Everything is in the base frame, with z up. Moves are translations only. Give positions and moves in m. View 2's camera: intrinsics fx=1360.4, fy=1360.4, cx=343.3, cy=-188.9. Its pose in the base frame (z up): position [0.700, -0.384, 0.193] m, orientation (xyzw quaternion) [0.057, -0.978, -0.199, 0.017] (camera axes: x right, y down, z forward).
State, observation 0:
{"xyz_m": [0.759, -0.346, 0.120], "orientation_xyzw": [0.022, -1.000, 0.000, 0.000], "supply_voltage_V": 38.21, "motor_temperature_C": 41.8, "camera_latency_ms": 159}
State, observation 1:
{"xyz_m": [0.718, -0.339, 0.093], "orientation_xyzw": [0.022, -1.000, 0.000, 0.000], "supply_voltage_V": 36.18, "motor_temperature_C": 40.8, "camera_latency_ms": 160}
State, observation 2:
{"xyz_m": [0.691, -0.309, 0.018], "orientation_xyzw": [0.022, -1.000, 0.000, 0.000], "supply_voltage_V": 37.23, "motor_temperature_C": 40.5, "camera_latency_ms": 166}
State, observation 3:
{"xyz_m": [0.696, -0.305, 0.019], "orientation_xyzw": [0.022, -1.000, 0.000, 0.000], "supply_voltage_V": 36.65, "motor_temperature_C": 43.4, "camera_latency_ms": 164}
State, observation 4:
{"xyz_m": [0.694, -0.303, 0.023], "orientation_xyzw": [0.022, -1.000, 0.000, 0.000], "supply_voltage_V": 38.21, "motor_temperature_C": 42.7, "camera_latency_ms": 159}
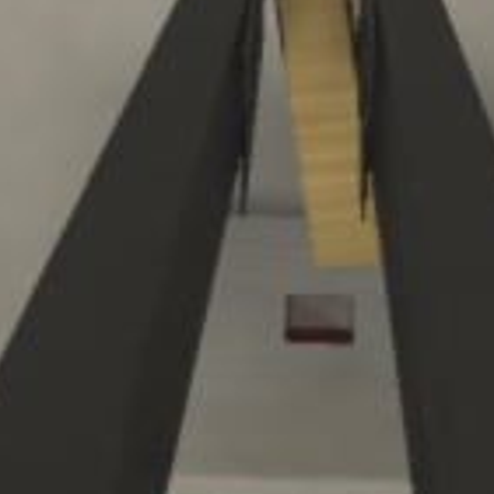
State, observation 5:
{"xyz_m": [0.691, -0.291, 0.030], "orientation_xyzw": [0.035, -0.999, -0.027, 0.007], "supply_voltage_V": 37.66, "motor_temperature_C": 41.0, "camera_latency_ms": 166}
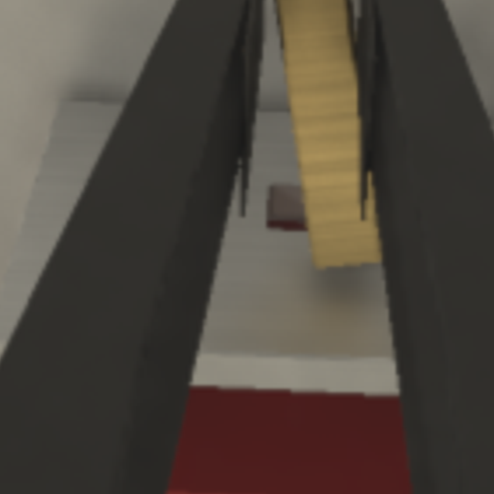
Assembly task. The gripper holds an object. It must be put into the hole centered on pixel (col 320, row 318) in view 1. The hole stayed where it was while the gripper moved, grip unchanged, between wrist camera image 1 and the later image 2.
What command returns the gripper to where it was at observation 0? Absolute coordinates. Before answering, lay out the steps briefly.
Now at [0.691, -0.291, 0.030]
Move by [0.068, -0.055, 0.090]
x: 0.691 + 0.068 = 0.759
y: -0.291 - 0.055 = -0.346
z: 0.030 + 0.090 = 0.120
=> [0.759, -0.346, 0.120]
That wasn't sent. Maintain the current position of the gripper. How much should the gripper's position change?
[0.000, 0.000, 0.000]
